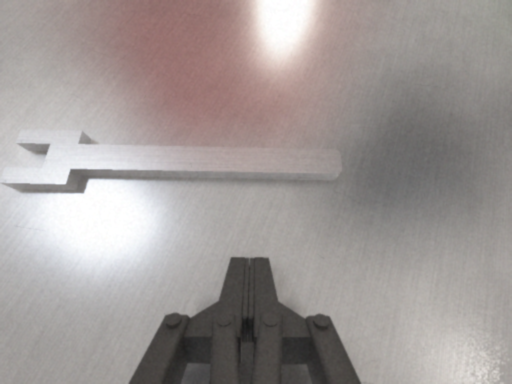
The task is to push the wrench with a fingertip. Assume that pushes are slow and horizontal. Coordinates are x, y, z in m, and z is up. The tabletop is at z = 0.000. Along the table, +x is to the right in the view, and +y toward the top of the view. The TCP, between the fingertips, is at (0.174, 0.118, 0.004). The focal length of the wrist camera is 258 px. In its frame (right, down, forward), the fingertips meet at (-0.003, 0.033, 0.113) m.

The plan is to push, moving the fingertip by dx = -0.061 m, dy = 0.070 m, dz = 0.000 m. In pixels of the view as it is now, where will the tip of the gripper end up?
(136, 131)

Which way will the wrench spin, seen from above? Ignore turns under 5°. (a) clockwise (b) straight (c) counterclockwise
b
